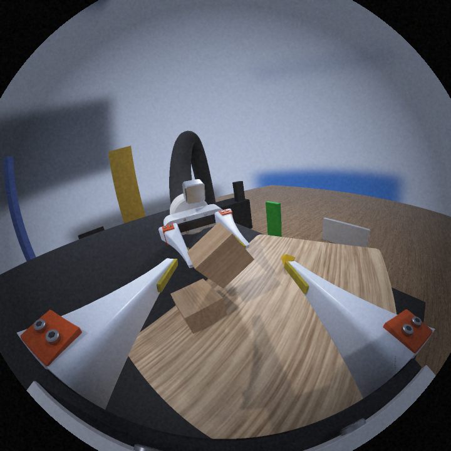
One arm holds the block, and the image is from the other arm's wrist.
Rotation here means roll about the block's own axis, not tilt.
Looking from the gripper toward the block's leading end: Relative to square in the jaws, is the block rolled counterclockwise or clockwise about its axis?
clockwise
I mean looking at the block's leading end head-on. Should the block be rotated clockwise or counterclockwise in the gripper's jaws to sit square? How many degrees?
clockwise, 31°
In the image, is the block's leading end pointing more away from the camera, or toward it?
toward
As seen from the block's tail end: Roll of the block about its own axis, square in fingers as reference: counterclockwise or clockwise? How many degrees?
clockwise, 31°
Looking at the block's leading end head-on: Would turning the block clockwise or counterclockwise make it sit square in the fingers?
clockwise
